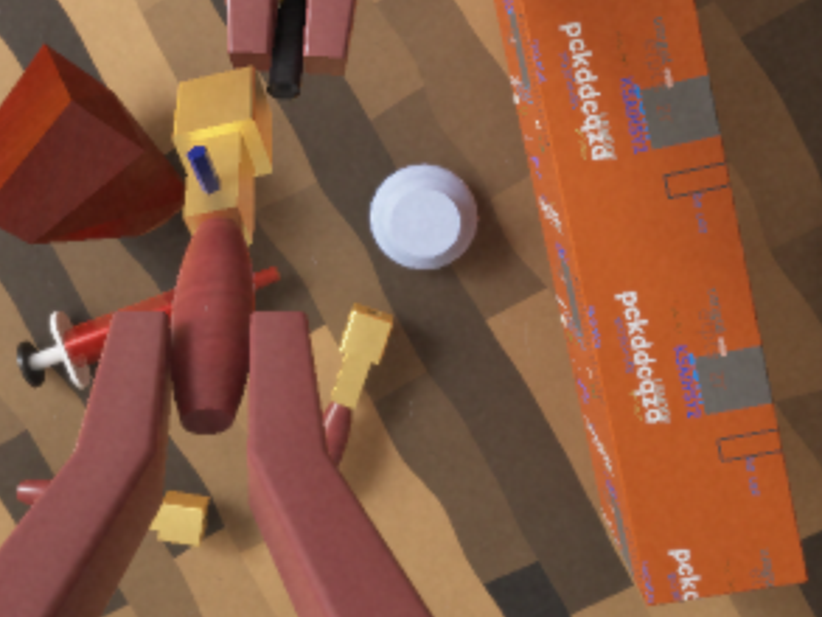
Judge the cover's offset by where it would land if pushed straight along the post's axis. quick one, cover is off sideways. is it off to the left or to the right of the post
to the left

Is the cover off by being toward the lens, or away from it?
Away from the lens, 2 mm.

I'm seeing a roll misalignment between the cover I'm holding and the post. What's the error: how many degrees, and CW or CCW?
15° CCW

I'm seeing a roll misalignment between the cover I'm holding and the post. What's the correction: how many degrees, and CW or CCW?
15° CW

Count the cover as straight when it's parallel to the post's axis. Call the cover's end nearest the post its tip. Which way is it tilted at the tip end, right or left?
left

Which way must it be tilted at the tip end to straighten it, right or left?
right

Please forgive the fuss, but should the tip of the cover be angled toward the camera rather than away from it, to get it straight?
Yes

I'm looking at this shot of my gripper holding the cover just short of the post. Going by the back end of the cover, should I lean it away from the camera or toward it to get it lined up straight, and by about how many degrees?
Away from the camera, 8°

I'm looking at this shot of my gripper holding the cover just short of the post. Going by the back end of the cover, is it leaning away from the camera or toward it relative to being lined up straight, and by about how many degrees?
Toward the camera, 8°

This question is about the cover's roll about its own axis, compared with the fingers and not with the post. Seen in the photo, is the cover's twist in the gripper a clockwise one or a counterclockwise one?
It's a counterclockwise twist.
